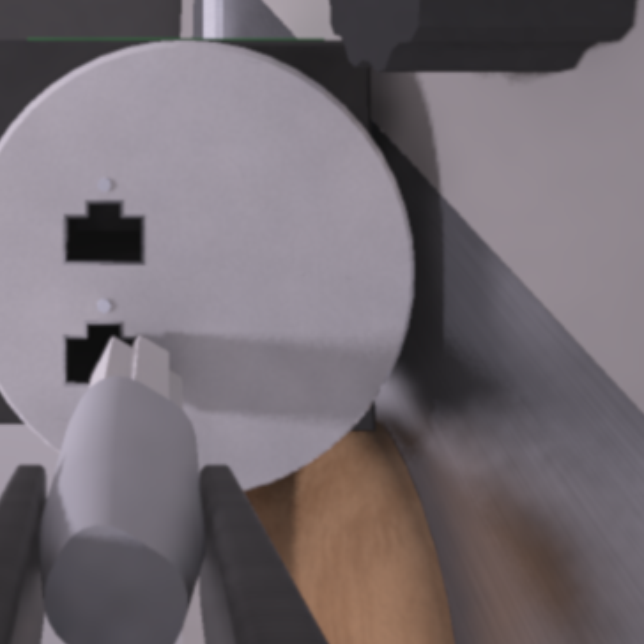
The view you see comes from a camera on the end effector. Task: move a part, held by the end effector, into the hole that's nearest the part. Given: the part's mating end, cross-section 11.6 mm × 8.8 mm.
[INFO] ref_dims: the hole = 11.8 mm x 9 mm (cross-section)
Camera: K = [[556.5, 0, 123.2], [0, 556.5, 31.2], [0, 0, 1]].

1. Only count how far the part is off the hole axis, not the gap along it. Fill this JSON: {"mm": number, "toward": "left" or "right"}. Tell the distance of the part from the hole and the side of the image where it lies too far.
{"mm": 5, "toward": "right"}
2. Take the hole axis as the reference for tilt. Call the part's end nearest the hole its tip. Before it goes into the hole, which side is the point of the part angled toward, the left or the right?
It's angled toward the right.
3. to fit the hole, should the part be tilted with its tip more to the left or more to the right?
left
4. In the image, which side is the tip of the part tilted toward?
Right
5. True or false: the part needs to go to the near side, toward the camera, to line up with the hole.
True
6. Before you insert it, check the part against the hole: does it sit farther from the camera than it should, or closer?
Farther
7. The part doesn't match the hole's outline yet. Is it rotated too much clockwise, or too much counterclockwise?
It's rotated too much clockwise.
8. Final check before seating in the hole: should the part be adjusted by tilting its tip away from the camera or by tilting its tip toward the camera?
It should be adjusted by tilting its tip 3° toward the camera.
